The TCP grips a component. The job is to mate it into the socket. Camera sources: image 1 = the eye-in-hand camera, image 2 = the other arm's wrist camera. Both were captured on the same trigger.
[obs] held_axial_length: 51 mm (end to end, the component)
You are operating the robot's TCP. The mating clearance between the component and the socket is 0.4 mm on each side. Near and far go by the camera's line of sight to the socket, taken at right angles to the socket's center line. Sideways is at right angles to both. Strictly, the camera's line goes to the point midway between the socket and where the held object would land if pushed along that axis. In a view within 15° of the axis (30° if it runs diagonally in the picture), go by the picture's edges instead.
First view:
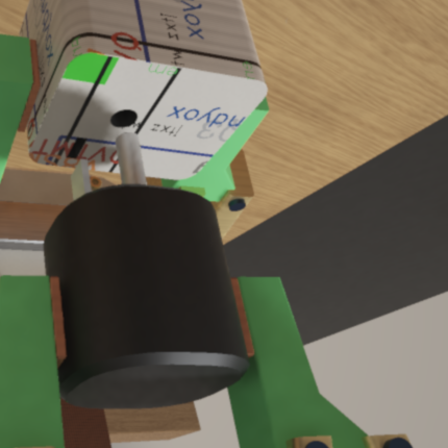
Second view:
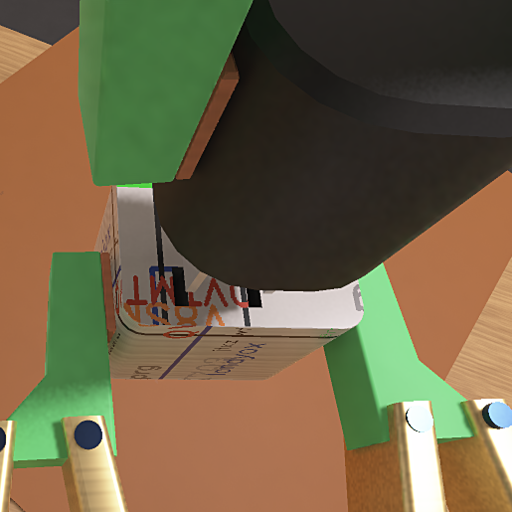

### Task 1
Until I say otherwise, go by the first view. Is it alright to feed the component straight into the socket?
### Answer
Yes. It's lined up and straight, so slide it straight in.
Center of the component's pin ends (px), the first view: (115, 155)
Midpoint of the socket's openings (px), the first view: (112, 136)
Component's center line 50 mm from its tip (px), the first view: (149, 384)
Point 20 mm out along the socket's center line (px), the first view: (124, 216)
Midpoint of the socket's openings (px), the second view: (213, 260)
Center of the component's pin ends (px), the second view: (222, 247)
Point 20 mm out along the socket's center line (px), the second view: (258, 198)
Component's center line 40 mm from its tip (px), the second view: (352, 67)
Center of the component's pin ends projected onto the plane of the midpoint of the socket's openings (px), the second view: (213, 260)
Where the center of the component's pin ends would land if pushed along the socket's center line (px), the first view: (112, 137)
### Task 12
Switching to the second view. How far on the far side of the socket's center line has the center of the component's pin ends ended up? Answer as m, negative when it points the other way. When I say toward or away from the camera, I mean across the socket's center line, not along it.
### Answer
-0.0001
